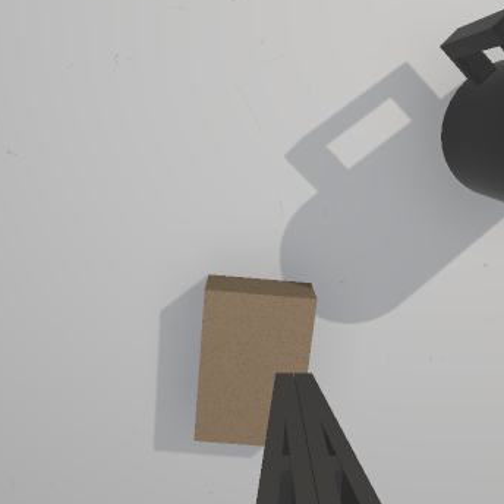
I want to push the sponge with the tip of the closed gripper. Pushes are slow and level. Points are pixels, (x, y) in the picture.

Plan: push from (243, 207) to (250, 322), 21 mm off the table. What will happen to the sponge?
It slides along with almost no turn.
